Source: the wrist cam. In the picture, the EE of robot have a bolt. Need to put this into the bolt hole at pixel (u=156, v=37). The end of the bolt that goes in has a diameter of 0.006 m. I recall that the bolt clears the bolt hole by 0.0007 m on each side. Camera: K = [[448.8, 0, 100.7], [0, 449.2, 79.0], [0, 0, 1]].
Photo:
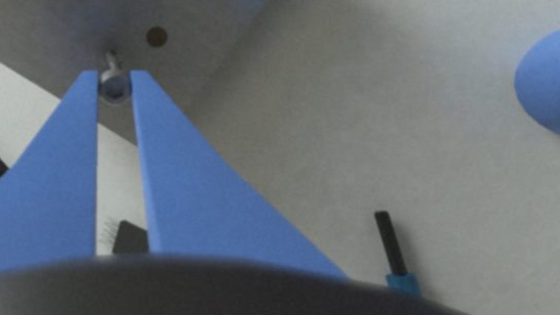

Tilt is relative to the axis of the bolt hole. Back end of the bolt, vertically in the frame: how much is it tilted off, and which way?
3°, down
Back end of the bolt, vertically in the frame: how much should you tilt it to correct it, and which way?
3°, up
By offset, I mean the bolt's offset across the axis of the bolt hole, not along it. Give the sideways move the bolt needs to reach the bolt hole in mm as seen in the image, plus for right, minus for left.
+15.4 mm
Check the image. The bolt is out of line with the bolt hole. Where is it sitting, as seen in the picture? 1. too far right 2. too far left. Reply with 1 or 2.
2
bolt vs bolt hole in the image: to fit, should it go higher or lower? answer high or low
high
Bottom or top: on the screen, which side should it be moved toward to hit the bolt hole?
top
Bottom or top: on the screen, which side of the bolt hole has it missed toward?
bottom
